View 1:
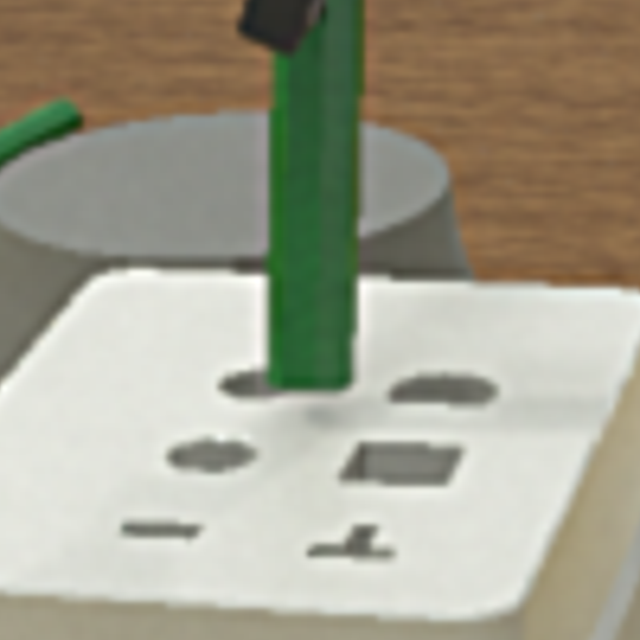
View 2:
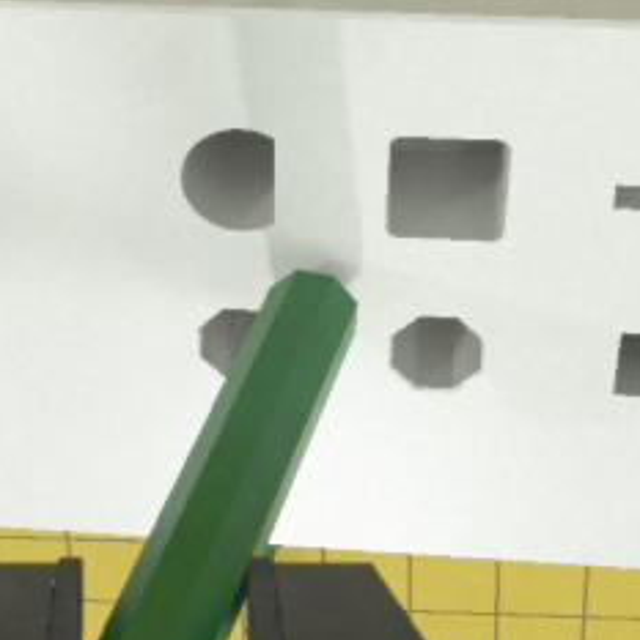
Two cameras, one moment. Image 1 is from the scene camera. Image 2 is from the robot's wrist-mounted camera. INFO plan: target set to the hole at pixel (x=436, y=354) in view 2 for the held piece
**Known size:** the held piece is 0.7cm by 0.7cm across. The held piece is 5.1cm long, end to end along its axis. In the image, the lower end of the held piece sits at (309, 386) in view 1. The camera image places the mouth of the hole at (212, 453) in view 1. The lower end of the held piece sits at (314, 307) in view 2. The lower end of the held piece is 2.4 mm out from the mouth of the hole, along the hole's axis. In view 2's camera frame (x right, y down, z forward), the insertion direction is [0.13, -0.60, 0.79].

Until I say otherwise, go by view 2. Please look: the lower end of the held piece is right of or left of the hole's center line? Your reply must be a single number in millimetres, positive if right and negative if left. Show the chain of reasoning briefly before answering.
Tip at (314, 307), hole at (436, 354)
Gap along the axis ≈ 2.4 mm
Pushed straight in, it lands at (316, 289)
Its miss has a component of 124.4 px left
Scale that way ≈ 12.6 px/mm
Offset = 124.4 / 12.6 = 9.9 mm
So: -9.9
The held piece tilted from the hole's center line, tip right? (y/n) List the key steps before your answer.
Tip at (314, 307)
30 mm back along its center line: (204, 551)
If it were straight, that would be at (283, 570)
The difference has a component of 80.7 px left
At about 15.07 px/mm, that's 80.7 / 15.07 = 5.4 mm
Its back end leans asin(5.4 / 30) = 10° that way, so its tip points right
So: yes
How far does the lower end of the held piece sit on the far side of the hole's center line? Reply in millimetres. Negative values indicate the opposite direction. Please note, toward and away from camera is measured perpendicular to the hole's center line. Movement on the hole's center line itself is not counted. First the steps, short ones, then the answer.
View 2: tip at (314, 307), hole at (436, 354)
View 1: tip at (309, 386), hole at (212, 453)
Let g be the gap along the axis, d the offset away from view 2's camera, and s the offset to the right in view 2
s ≈ -9.9 mm
In view 2 it looks -3.4 mm out along the axis: 0.6 g + 0.8 d + 0.04 s = -3.4
In view 1 it looks 5.1 mm out along the axis: 0.93 g + 0.11 d - 0.36 s = 5.1
Solving: g = 2.3 mm, d = -5.5 mm
So: -5.5
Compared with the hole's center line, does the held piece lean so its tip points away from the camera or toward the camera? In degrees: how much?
away, 1°
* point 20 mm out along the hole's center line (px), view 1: (199, 219)
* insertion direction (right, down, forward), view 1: [0.04, 0.94, 0.34]
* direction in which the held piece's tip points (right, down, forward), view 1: [-0.02, 0.98, 0.18]
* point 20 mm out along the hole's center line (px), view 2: (431, 520)
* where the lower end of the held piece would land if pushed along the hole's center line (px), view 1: (311, 413)
